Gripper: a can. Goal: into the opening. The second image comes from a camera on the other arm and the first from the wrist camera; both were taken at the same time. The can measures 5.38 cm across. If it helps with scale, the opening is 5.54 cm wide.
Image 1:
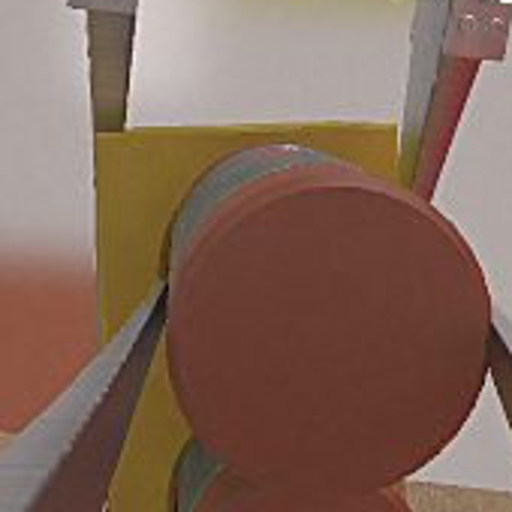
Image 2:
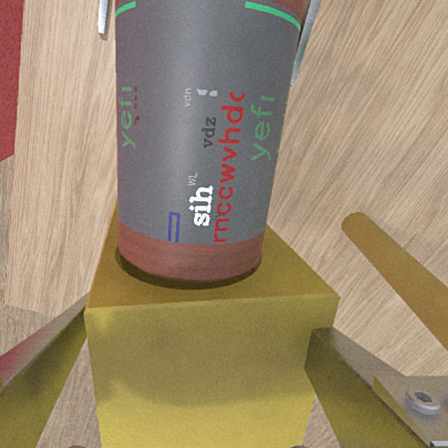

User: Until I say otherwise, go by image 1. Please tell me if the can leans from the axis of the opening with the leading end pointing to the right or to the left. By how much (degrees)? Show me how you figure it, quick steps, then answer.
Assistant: Leading end at (275, 244)
50 mm back along its center line: (300, 285)
If it were straight, that would be at (312, 280)
The difference has a component of 11.8 px to the left
At about 4.78 px/mm, that's 11.8 / 4.78 = 2.5 mm
Its back end leans asin(2.5 / 50) = 3° that way, so its leading end points to the right
Answer: right, 3°

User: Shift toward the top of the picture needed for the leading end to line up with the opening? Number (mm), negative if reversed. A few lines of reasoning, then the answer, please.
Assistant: Leading end at (275, 244), opening at (272, 267)
Gap along the axis ≈ 3.4 mm
Pushed straight in, it lands at (273, 243)
Its miss has a component of 24.1 px toward the top of the picture
Scale that way ≈ 3.77 px/mm
Offset = 24.1 / 3.77 = 6.4 mm
Answer: -6.4

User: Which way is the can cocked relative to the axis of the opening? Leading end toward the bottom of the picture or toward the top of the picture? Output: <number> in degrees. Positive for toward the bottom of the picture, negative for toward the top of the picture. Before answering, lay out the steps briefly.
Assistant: Leading end at (275, 244)
50 mm back along its center line: (300, 285)
If it were straight, that would be at (312, 280)
The difference has a component of 4.9 px toward the bottom of the picture
At about 4.82 px/mm, that's 4.9 / 4.82 = 1.0 mm
Its back end leans asin(1.0 / 50) = 1° that way, so its leading end points toward the top of the picture
Answer: -1

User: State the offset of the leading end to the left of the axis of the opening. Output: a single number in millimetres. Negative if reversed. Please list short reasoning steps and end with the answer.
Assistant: Leading end at (275, 244), opening at (272, 267)
Gap along the axis ≈ 3.4 mm
Pushed straight in, it lands at (273, 243)
Its miss has a component of 1.6 px to the right
Scale that way ≈ 3.75 px/mm
Offset = 1.6 / 3.75 = 0.4 mm
Answer: -0.4
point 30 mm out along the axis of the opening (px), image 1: (291, 289)
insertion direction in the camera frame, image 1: [-0.18, -0.04, 0.98]
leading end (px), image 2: (189, 248)
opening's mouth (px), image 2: (188, 248)
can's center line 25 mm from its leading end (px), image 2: (194, 184)
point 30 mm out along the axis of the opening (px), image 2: (190, 176)
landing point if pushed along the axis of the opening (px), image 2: (189, 256)
